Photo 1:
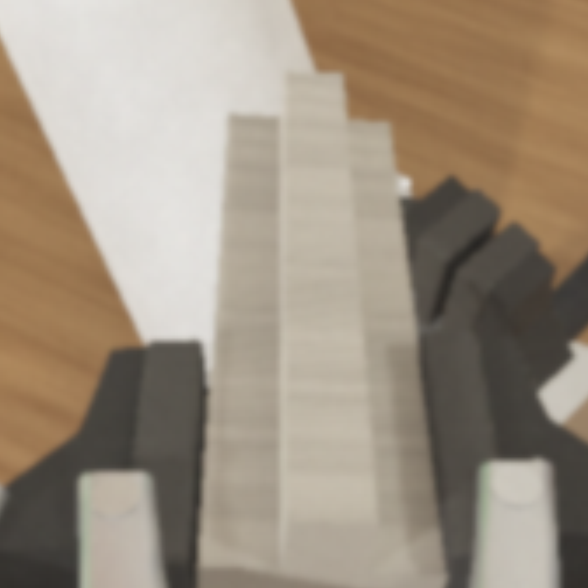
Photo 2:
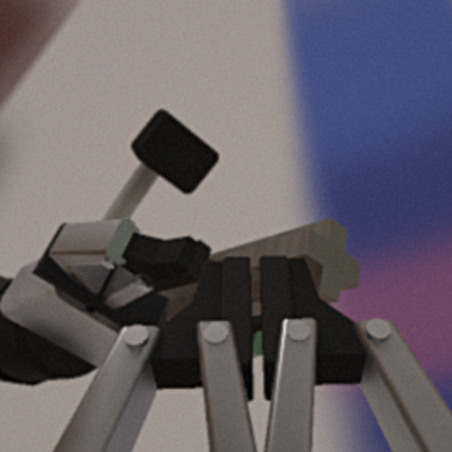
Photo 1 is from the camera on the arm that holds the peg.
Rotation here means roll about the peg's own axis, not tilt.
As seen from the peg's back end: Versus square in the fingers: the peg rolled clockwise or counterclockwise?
clockwise
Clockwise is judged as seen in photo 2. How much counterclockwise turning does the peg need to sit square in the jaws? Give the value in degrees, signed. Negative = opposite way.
-7
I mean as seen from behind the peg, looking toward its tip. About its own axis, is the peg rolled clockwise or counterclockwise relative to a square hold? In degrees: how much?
clockwise, 7 deg
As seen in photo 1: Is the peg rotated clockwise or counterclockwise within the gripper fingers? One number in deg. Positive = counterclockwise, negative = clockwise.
-7
